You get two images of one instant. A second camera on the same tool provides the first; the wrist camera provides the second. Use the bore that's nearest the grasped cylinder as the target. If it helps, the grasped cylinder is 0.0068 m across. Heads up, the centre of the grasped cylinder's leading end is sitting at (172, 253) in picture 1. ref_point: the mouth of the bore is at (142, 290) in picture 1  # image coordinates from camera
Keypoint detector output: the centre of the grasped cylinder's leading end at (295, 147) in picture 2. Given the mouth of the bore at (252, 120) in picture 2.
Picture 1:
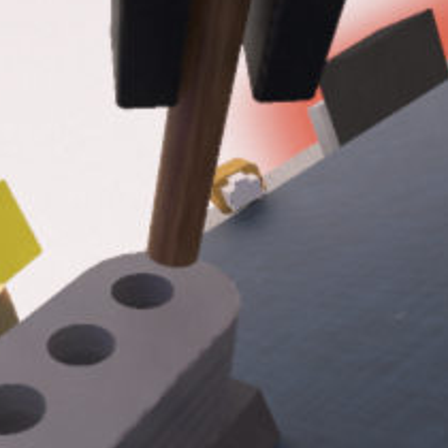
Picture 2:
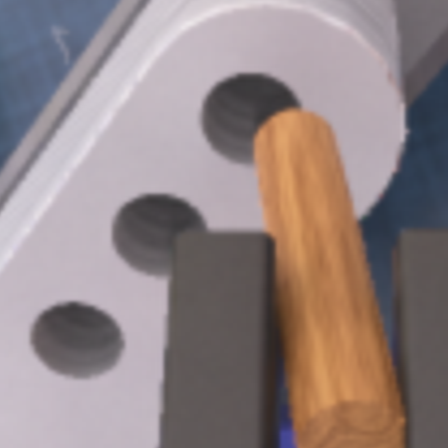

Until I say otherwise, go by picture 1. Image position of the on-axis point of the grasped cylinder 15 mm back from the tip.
(192, 137)
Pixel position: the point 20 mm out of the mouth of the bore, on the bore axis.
(145, 142)
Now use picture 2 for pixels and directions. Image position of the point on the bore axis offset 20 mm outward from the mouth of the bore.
(239, 245)
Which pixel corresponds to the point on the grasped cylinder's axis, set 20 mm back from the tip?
(321, 282)
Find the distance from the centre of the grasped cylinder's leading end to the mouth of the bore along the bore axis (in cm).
0.5
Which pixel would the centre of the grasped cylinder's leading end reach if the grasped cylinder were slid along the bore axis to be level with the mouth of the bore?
(297, 118)
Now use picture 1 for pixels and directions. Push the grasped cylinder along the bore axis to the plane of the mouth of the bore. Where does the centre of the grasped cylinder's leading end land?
(170, 288)
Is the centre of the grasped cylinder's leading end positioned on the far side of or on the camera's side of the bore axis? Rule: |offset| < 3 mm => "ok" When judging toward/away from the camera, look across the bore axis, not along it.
ok
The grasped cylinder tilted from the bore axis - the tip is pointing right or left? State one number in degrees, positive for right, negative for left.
-6
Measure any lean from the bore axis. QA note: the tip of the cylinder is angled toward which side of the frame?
Left
